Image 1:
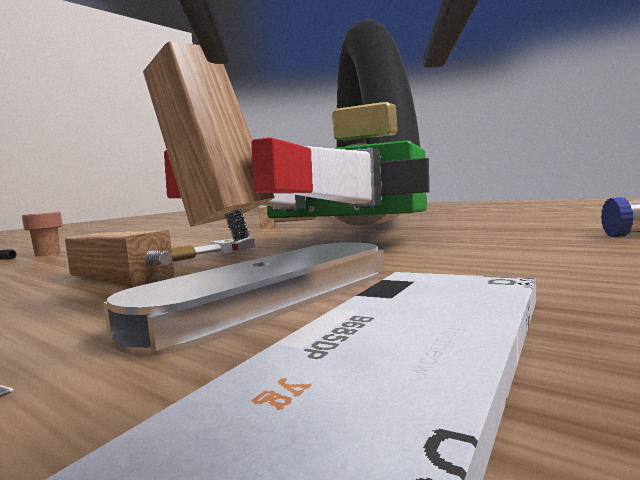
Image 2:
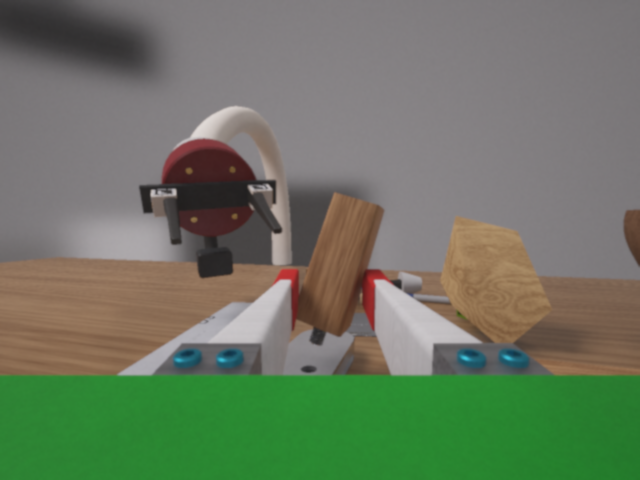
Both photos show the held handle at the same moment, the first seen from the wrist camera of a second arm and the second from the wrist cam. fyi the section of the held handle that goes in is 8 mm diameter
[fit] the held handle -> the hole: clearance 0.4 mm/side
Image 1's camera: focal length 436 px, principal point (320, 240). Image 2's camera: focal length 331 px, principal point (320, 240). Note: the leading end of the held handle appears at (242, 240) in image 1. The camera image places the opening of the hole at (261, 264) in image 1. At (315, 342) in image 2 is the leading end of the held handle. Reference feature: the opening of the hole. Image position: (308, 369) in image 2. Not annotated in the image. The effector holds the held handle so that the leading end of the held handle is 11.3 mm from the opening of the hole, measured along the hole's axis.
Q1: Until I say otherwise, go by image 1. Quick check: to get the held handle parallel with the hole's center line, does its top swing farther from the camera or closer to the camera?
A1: closer
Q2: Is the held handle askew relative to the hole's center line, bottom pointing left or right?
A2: right
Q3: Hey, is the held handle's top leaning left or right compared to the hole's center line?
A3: left
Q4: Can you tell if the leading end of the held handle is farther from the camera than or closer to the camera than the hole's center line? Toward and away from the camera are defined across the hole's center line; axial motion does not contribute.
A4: closer
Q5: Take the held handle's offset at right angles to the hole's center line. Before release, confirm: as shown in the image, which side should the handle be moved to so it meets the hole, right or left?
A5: Right
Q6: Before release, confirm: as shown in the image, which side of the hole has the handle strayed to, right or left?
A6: Left
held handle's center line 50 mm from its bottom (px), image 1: (203, 127)
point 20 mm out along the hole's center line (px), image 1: (257, 218)
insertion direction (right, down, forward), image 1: [0.07, 0.99, 0.13]
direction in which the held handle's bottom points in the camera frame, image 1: [0.33, 0.94, -0.01]
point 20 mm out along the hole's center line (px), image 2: (308, 331)
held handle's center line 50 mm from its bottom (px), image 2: (343, 255)
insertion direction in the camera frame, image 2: [0.00, 1.00, 0.06]
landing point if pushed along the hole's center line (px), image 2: (315, 363)
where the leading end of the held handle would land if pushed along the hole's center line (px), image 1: (245, 267)
